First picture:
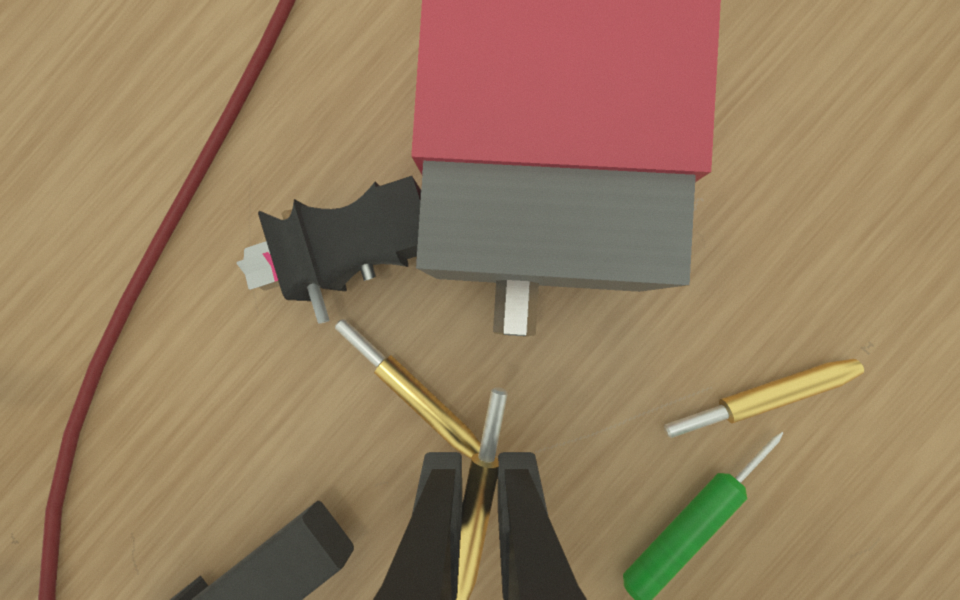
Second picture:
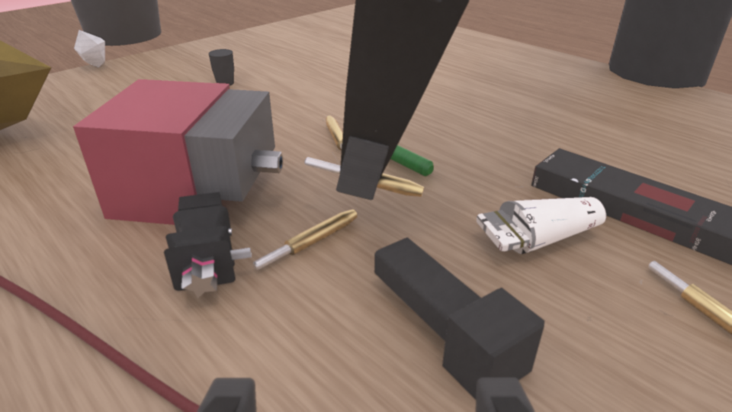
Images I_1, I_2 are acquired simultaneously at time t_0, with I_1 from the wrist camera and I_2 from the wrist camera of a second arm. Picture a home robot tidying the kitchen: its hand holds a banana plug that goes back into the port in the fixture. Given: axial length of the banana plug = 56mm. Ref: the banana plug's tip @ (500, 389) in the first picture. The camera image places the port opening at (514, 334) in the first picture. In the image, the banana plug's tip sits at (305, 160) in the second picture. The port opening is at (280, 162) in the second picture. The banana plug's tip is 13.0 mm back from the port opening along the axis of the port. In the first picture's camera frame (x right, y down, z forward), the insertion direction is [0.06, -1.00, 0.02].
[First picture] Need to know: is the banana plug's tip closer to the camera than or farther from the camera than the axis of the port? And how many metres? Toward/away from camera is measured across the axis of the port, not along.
0.003 m closer

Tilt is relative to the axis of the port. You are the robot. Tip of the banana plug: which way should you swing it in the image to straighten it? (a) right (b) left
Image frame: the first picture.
b

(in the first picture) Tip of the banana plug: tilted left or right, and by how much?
Right by 7.5°

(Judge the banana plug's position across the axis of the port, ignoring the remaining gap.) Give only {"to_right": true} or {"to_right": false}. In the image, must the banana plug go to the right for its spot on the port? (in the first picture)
{"to_right": true}

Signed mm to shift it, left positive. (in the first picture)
-3 mm

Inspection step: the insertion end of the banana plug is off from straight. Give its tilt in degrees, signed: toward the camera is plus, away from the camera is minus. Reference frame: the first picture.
7.8°

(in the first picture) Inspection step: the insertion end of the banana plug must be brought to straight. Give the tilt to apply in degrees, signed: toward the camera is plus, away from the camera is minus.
-7.8°
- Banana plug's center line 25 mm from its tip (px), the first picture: (480, 487)
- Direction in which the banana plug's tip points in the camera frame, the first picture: [0.18, -0.98, -0.12]
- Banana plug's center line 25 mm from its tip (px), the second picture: (356, 174)
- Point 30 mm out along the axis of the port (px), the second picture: (342, 166)
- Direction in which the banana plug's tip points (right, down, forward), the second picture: [-0.96, -0.26, 0.14]
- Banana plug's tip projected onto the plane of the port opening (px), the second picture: (278, 159)
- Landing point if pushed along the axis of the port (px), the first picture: (503, 334)
